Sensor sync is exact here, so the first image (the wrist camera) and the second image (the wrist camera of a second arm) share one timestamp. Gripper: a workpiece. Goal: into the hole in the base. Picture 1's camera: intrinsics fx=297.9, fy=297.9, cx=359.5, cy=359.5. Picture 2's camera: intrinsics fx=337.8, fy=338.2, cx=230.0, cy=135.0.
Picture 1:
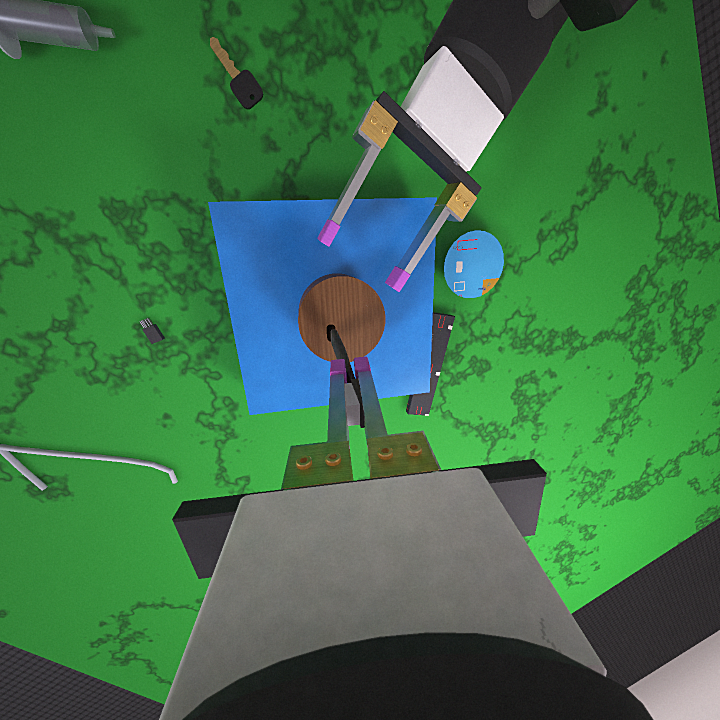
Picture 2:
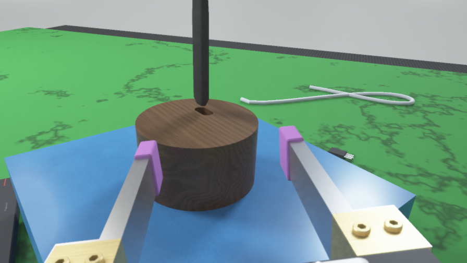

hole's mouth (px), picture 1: [331, 333]
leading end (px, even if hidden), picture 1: [333, 335]
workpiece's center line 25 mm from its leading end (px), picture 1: [337, 344]
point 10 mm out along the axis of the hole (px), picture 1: [332, 336]
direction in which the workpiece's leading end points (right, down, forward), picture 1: [-0.18, -0.33, 0.93]
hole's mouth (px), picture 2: [203, 111]
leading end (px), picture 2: [201, 104]
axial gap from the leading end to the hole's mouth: 4.4 mm
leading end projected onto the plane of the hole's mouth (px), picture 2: [201, 111]
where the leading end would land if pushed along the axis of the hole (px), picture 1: [333, 334]
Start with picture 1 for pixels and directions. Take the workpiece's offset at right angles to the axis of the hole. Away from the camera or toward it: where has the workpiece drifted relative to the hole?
Away from it
